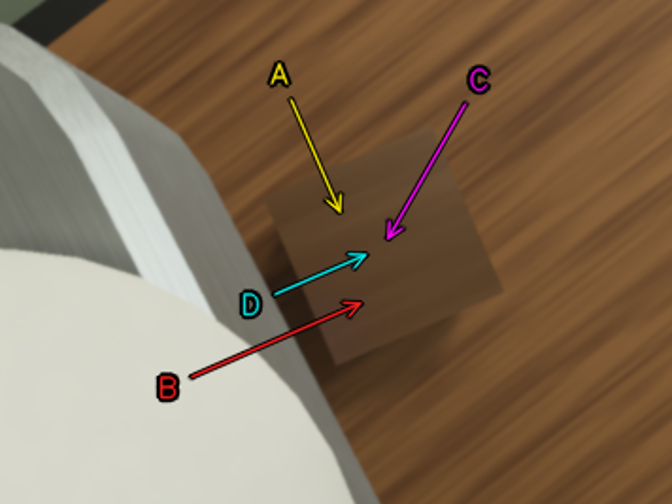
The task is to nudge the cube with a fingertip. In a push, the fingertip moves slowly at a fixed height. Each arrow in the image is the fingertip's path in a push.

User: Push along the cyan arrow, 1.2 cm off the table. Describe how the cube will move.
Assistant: It slides along with almost no turn.
